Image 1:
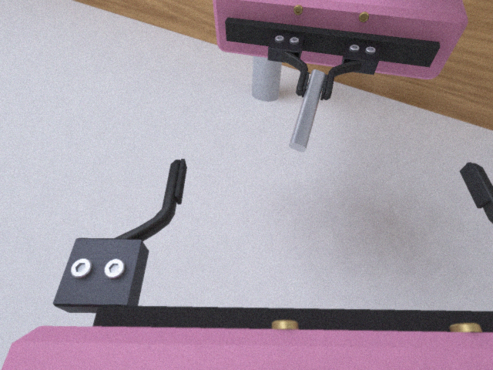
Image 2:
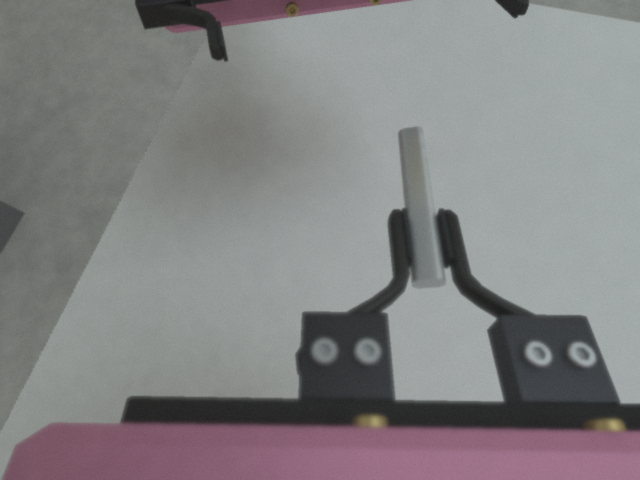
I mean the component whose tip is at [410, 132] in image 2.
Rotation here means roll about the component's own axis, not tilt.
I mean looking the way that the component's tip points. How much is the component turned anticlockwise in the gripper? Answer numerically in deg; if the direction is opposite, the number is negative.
14
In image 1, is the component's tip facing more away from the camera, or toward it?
Toward
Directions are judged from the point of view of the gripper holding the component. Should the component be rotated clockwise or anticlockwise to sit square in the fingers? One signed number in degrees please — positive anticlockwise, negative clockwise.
-14
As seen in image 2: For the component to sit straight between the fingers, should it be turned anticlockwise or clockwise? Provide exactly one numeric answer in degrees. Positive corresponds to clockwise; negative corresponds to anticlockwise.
14
